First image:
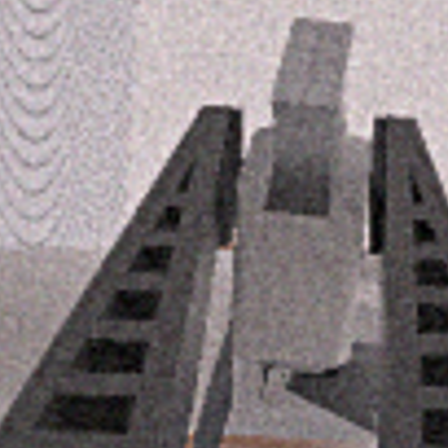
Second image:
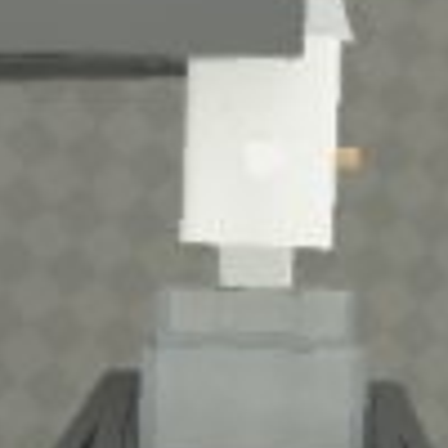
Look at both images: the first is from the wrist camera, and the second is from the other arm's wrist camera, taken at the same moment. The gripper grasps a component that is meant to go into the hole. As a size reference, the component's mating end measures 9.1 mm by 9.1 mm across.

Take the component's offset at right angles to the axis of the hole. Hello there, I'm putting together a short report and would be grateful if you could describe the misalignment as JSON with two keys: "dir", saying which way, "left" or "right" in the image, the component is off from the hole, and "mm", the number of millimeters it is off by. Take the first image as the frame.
{"dir": "left", "mm": 1.4}

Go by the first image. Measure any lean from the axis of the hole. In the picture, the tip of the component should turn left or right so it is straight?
right

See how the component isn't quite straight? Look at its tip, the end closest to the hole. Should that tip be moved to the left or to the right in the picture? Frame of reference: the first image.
Right
